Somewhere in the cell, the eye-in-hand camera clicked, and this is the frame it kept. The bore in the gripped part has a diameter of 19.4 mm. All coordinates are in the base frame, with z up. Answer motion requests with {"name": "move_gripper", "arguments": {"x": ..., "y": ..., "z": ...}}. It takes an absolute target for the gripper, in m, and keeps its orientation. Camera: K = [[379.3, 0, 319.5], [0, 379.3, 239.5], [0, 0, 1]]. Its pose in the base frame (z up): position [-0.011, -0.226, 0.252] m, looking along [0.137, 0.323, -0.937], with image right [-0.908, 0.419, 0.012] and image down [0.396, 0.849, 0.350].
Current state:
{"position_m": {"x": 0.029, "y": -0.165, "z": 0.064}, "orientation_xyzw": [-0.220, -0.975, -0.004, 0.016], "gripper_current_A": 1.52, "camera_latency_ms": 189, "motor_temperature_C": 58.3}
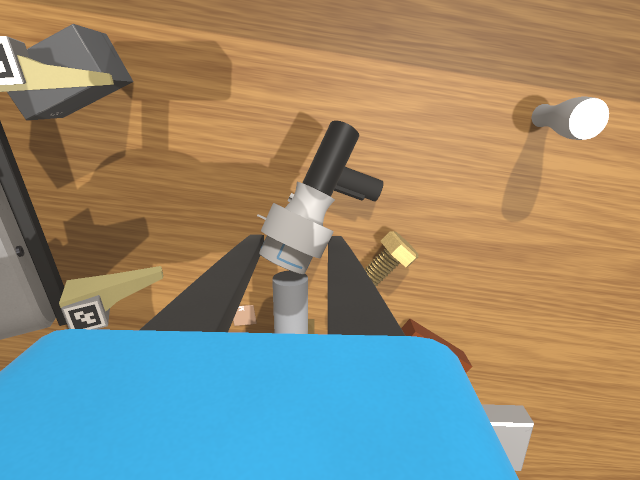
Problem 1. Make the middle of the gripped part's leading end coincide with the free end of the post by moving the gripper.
{"name": "move_gripper", "arguments": {"x": 0.028, "y": -0.157, "z": 0.066}}
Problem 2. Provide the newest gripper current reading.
1.52 A
